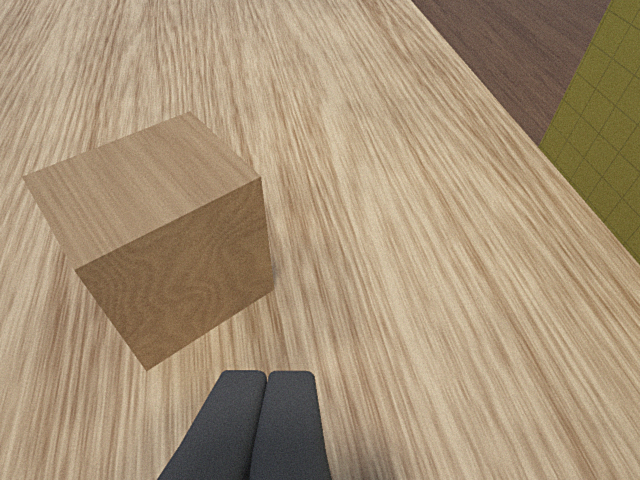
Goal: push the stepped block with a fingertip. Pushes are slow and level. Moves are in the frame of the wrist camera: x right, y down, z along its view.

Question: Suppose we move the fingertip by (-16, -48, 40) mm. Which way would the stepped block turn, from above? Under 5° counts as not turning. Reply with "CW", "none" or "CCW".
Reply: CCW

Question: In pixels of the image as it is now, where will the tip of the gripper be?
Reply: (230, 207)

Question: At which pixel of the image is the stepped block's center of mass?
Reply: (157, 232)

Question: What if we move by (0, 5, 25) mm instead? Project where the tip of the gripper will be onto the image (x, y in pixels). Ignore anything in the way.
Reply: (278, 397)

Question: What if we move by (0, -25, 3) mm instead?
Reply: (269, 297)

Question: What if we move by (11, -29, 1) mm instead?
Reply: (320, 278)

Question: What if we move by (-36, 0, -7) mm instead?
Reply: (82, 427)

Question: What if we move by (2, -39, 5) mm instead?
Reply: (279, 232)
